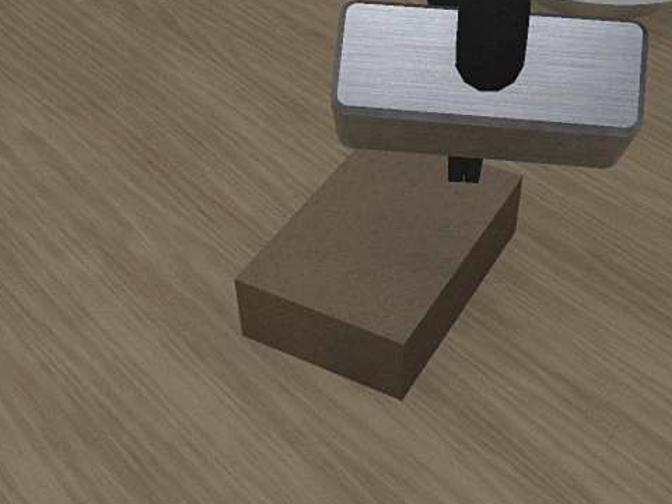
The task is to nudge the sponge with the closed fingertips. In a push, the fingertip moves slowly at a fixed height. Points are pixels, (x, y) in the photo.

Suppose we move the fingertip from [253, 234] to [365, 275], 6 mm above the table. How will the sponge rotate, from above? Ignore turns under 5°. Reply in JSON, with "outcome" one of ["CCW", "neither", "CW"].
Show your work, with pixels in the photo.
In the photo, it goes mostly right.
The center of mass is at [385, 253]. Projected to the push's height, it's at [385, 270].
The push's line passes below the center of mass.
Pushing right, below the center of mass, turns it counterclockwise.
Answer: {"outcome": "CCW"}
